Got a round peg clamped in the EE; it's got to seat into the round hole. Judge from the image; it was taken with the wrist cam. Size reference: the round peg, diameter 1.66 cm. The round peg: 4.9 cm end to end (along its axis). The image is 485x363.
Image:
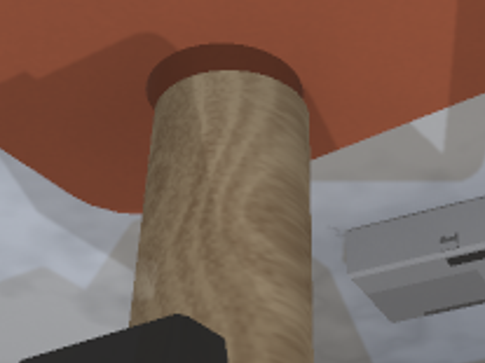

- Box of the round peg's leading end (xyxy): [154, 70, 309, 162]
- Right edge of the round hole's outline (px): (302, 97)
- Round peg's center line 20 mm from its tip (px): (222, 302)
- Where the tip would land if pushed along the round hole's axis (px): (232, 100)
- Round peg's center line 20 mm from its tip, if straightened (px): (222, 302)
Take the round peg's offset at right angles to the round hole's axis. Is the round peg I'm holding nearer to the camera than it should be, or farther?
It's farther than it should be.
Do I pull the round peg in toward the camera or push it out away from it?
Pull it in toward the camera, 1.1 mm.
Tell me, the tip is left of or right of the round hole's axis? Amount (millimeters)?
Right, 0.9 mm
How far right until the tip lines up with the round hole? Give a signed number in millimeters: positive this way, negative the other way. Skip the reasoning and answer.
-0.9
